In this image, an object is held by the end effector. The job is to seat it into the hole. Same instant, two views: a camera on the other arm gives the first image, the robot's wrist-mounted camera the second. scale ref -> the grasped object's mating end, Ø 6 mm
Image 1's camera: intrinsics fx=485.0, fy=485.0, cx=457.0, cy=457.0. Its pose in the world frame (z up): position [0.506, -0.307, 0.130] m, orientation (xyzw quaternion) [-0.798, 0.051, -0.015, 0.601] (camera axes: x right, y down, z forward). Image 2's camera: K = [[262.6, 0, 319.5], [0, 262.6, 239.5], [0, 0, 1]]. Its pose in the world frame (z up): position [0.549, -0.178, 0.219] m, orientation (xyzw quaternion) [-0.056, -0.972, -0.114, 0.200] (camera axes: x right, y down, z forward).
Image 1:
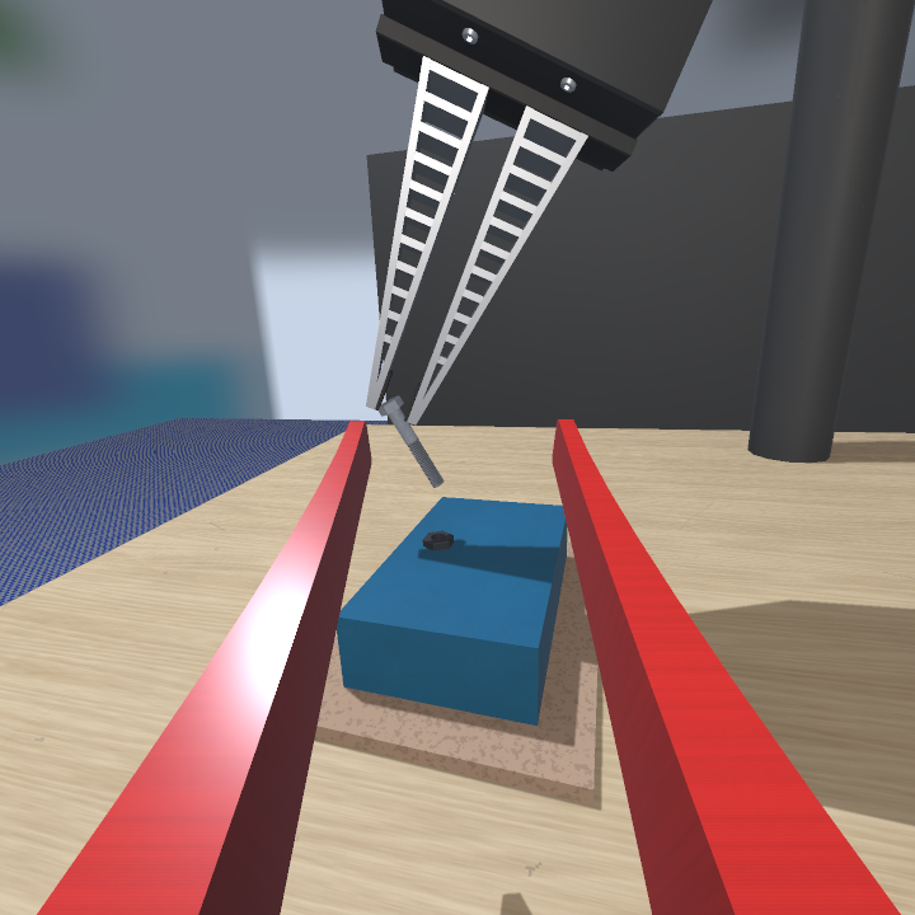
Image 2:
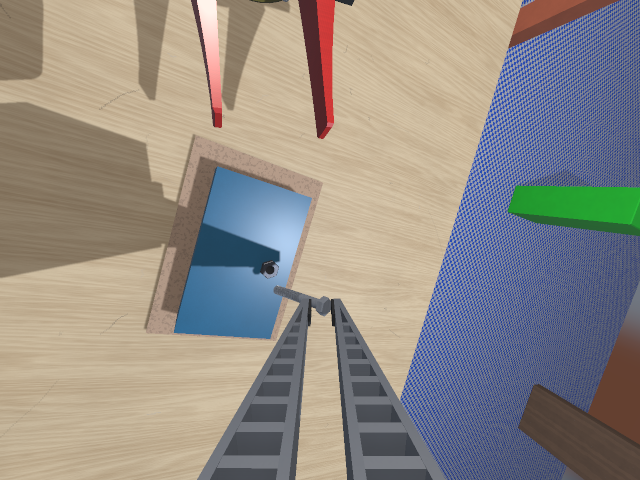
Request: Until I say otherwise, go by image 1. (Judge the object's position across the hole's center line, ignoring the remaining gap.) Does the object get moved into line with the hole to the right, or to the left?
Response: left
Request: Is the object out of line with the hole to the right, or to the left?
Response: right
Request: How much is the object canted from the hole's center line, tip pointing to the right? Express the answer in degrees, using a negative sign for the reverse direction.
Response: 27
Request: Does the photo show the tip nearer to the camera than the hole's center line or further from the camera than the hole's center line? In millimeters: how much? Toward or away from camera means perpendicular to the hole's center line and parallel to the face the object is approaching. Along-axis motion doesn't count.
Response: further, 6.3 mm
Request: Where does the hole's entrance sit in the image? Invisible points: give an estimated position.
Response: [438, 536]
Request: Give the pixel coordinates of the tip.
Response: [438, 484]
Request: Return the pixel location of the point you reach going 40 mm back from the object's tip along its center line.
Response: [390, 406]
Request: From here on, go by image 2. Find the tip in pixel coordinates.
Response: [276, 289]
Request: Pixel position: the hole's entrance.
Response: [270, 270]
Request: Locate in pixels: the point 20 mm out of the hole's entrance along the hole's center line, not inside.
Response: [277, 279]
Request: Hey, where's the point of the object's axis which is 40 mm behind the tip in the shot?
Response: [324, 306]
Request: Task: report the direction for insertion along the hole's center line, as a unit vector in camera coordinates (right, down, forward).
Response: [-0.40, -0.20, 0.89]
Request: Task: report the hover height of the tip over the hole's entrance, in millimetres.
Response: 22.1 mm
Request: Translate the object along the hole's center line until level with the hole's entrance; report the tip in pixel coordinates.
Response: [268, 278]
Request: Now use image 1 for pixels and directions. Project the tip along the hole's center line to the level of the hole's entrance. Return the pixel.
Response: [441, 530]
